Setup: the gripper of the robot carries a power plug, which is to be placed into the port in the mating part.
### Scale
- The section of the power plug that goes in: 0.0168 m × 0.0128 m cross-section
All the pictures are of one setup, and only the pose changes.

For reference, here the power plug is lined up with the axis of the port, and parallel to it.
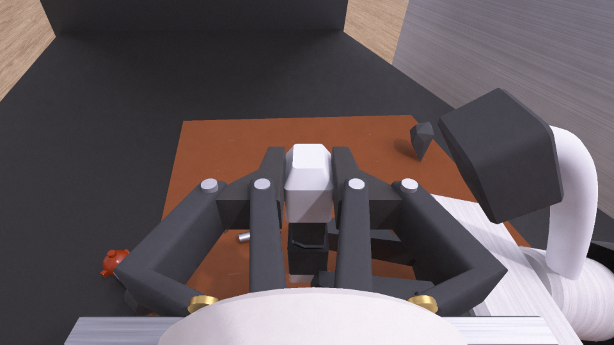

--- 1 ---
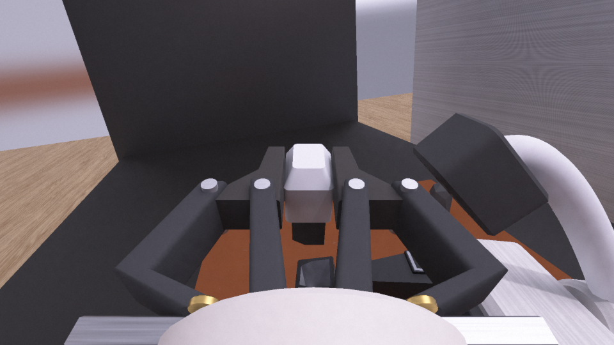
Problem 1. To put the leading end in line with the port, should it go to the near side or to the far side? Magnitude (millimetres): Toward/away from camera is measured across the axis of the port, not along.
near side, 3.6 mm

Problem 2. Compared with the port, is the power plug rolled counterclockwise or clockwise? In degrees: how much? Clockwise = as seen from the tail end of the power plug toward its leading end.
counterclockwise, 1 degree

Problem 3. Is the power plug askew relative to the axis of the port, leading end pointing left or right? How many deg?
left, 7 degrees

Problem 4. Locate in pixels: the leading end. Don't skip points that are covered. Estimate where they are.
(307, 229)

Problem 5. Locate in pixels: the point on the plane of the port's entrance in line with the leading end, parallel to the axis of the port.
(315, 267)

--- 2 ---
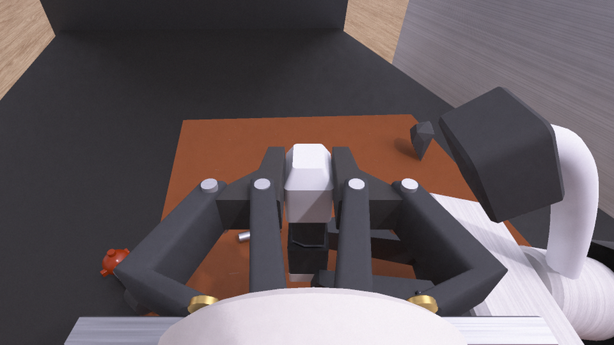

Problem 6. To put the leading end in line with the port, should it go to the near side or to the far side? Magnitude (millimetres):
0.0 mm

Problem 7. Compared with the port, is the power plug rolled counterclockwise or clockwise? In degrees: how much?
0 degrees

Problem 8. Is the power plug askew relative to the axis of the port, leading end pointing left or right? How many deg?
0 degrees

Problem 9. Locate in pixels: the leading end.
(307, 228)

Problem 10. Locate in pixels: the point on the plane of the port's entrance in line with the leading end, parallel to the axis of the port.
(307, 230)

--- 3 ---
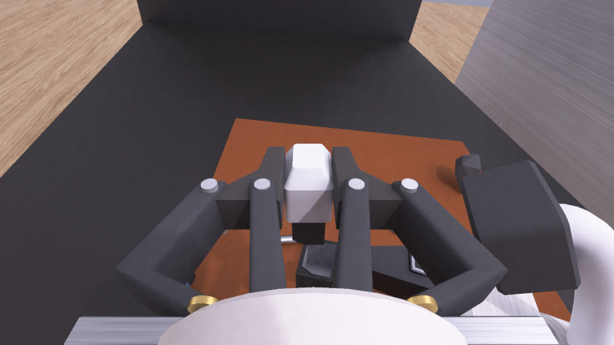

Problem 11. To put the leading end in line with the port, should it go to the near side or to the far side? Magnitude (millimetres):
near side, 2.5 mm

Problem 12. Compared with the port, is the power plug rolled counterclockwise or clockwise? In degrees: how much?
counterclockwise, 13 degrees

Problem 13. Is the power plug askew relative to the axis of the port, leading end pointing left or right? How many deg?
right, 1 degree

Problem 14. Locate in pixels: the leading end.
(307, 229)

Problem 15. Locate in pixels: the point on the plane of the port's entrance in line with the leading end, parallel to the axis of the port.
(306, 252)

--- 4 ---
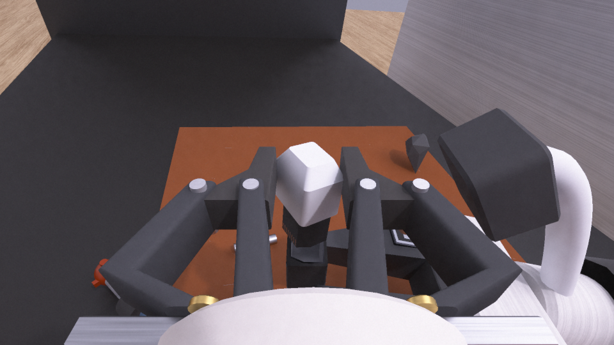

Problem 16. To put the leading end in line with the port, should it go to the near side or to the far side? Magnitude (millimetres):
near side, 1.7 mm

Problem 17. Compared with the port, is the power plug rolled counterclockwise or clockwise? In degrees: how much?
counterclockwise, 31 degrees

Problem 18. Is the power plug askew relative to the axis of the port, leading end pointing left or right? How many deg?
left, 3 degrees

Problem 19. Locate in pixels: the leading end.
(302, 232)

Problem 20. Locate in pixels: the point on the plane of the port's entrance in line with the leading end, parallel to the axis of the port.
(301, 241)

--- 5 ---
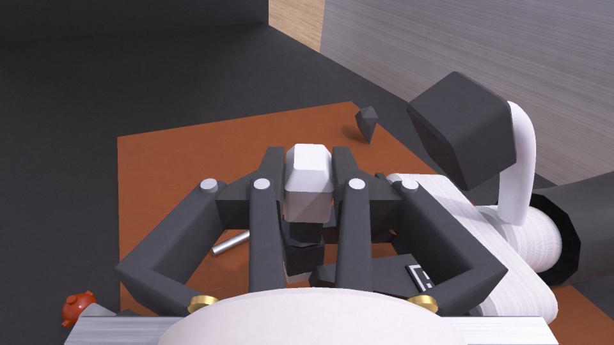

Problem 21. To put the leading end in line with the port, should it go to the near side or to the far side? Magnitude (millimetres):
near side, 0.7 mm

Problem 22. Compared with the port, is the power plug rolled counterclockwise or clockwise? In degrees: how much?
clockwise, 15 degrees

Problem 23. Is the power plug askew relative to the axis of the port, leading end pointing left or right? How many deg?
left, 2 degrees

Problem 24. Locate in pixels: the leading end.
(304, 226)

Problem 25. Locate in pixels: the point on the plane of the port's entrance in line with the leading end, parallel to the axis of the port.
(304, 229)

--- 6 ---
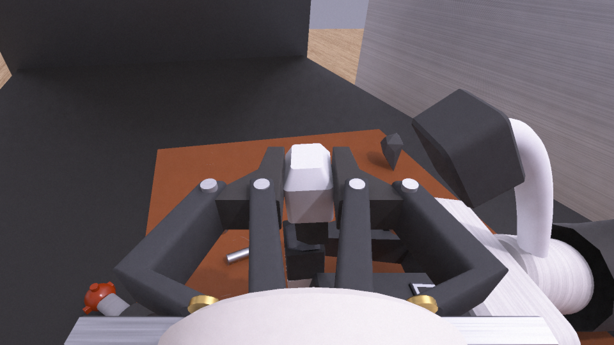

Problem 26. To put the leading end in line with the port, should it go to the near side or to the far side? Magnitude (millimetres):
far side, 2.2 mm

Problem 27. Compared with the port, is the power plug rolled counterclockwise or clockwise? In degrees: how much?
clockwise, 7 degrees

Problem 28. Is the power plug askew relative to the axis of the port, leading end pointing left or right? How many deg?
right, 3 degrees

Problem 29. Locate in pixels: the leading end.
(312, 228)

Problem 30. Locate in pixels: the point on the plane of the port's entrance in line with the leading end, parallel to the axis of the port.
(312, 239)

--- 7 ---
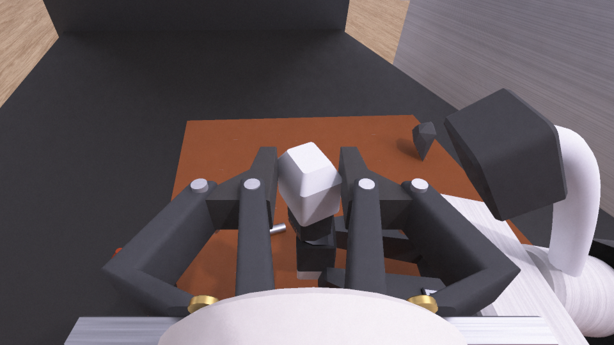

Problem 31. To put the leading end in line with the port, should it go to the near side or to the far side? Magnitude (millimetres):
far side, 0.3 mm

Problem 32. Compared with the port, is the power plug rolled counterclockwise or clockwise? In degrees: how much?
counterclockwise, 28 degrees

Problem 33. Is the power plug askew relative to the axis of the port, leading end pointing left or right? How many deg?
0 degrees

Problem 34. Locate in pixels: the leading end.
(307, 225)

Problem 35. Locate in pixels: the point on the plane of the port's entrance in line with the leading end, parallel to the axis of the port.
(307, 228)
